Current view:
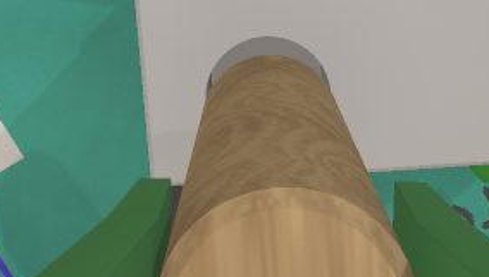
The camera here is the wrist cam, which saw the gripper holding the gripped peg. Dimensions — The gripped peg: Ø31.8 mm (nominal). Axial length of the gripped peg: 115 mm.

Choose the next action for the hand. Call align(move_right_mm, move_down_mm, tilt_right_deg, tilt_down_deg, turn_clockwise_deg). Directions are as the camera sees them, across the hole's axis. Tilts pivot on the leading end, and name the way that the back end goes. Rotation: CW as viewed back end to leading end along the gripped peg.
align(0.0, 0.1, 0, 0, 0)
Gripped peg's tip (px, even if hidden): [270, 119]
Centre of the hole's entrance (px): [268, 98]
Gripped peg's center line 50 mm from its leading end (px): [274, 175]
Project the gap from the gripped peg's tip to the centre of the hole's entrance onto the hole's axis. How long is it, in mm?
Can't tell exactly when looking along the axis: roughly 4 to 31 mm. A side view would help.
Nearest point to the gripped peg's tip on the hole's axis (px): [270, 120]
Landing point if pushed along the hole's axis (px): [268, 98]
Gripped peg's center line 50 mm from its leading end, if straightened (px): [275, 176]
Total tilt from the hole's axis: 0°
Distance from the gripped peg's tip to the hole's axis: 0.1 mm
